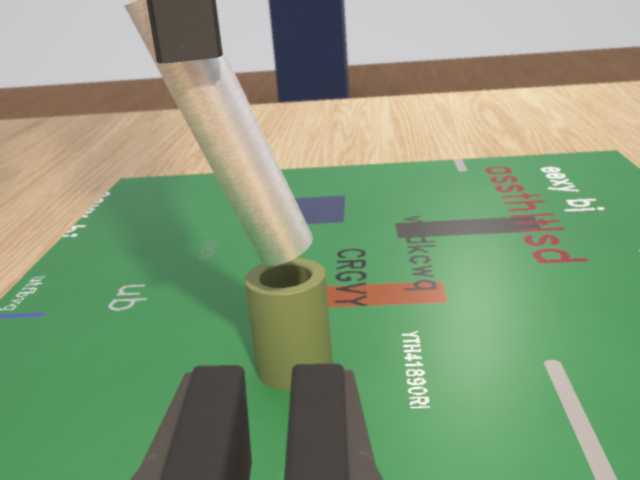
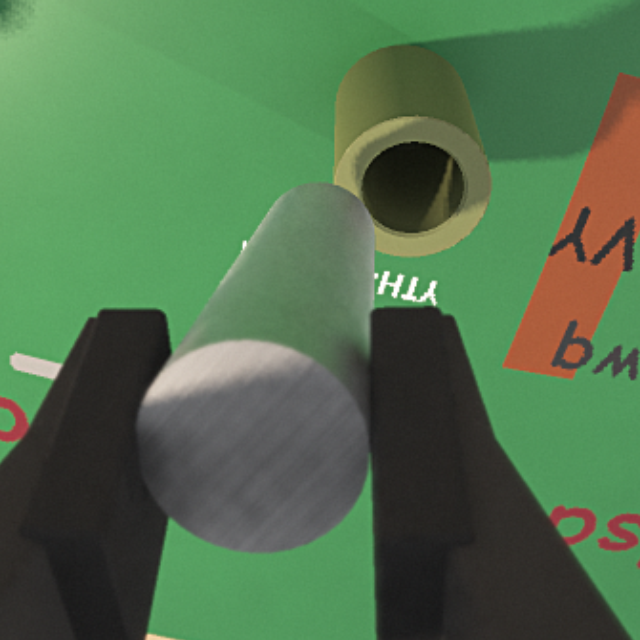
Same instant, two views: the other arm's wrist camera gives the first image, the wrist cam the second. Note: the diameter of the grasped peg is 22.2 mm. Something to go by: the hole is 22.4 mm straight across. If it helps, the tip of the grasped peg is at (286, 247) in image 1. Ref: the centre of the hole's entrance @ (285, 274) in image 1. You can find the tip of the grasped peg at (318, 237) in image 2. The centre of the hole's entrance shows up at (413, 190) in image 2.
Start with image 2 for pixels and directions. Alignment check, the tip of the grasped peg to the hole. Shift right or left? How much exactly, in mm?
right, 19.8 mm
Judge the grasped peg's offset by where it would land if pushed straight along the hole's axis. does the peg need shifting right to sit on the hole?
yes
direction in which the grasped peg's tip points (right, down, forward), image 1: [0.38, 0.80, 0.46]
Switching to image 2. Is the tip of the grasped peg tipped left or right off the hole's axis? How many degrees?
right, 1.1 degrees
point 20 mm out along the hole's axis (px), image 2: (419, 236)
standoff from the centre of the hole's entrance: 21.2 mm
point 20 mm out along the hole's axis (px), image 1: (280, 231)
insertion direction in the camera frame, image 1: [0.07, 0.91, 0.40]
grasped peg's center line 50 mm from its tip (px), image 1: (228, 134)
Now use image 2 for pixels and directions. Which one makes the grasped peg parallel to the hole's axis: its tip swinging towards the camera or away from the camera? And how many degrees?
towards, 19.0 degrees
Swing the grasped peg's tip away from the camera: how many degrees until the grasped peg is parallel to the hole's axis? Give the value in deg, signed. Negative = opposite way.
-19.0
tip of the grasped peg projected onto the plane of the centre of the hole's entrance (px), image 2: (321, 188)
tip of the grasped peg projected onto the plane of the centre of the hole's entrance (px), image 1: (291, 296)
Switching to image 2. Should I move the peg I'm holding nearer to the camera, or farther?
I should move it farther.
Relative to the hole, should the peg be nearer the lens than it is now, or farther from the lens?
Farther
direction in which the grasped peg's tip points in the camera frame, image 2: [0.04, -0.09, 1.00]
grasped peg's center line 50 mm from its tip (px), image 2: (297, 305)
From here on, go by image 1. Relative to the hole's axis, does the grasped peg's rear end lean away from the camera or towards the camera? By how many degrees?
towards, 4.3 degrees
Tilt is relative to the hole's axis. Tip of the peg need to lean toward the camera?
Yes
